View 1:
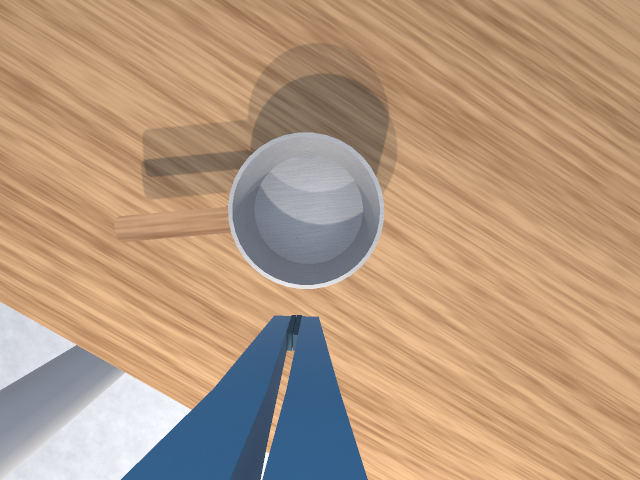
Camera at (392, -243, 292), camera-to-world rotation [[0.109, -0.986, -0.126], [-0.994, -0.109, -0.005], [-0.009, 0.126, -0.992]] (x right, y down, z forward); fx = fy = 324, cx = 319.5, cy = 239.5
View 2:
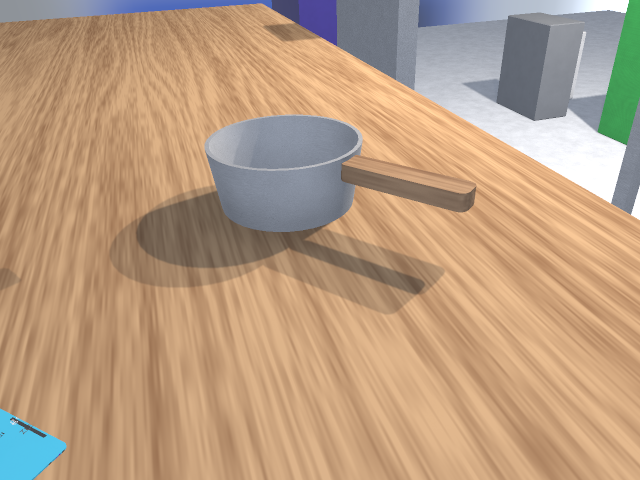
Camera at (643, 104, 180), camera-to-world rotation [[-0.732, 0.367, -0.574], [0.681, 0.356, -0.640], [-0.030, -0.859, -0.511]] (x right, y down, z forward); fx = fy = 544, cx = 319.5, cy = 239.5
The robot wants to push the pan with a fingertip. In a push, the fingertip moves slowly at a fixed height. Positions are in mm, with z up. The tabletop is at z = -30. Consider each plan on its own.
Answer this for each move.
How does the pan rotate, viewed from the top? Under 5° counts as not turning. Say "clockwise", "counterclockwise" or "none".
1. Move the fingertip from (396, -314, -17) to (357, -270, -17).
clockwise
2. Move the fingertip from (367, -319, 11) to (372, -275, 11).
none
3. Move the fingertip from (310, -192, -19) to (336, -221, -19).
counterclockwise
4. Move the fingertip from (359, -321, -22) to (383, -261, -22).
counterclockwise
